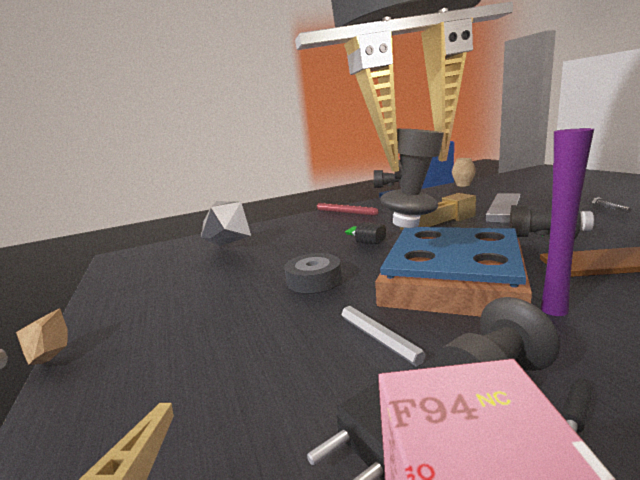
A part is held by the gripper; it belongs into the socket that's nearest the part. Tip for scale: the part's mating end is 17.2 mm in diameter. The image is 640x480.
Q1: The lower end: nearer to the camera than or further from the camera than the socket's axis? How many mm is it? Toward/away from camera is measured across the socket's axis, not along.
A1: nearer, 7.2 mm

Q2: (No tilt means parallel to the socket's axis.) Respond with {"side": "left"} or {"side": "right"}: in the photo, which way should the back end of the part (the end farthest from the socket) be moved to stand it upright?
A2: {"side": "left"}

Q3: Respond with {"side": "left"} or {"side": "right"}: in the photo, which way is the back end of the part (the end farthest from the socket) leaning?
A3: {"side": "right"}

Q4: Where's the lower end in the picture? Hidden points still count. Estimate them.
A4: (405, 224)

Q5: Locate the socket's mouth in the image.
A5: (419, 255)

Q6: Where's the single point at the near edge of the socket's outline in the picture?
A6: (419, 260)

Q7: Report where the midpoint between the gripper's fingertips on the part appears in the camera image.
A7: (419, 165)

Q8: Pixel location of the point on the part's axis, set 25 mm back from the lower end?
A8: (411, 187)

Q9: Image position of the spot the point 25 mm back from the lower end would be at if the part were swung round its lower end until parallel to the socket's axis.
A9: (404, 187)

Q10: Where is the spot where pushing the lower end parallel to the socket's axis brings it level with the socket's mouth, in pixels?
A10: (406, 259)

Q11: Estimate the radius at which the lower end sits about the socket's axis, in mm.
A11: 11.4 mm
